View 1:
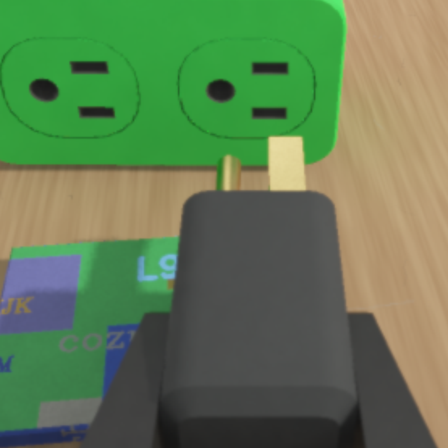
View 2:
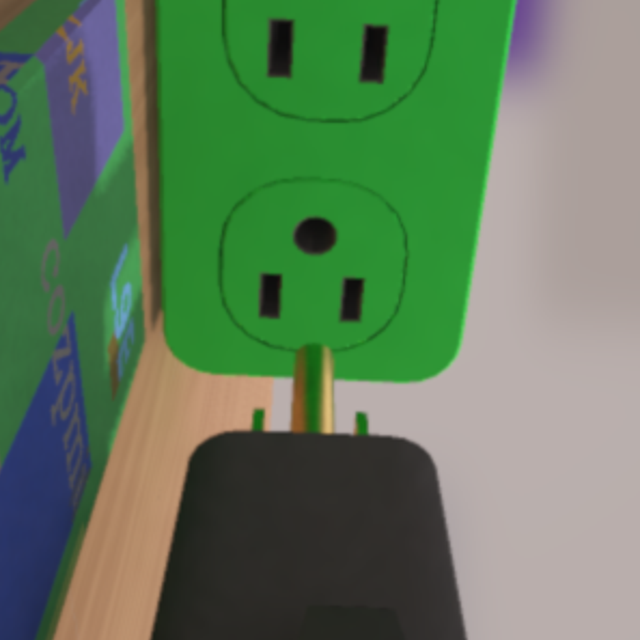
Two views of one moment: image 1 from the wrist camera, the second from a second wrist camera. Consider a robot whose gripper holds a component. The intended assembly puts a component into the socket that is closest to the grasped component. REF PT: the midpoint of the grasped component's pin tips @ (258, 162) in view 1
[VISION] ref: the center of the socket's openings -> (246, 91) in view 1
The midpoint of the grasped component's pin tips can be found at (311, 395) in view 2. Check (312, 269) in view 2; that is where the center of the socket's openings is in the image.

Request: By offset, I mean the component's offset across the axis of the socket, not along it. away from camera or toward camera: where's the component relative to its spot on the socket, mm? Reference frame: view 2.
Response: away from camera, 3 mm
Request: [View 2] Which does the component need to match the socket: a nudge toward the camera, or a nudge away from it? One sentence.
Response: It needs a nudge toward the camera.
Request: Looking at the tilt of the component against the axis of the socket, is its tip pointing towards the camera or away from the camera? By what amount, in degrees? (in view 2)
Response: 0 degrees
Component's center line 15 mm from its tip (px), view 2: (309, 495)
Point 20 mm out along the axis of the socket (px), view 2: (310, 354)
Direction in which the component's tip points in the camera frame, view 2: [-0.01, -0.37, 0.93]
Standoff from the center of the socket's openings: 0.024 m
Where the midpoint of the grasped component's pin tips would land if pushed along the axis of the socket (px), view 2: (313, 284)
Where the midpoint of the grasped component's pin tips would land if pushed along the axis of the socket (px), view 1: (258, 90)
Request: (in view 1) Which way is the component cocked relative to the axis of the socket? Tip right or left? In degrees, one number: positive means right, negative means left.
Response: 0
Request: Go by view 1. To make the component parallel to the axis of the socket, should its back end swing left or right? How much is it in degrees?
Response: 0 degrees
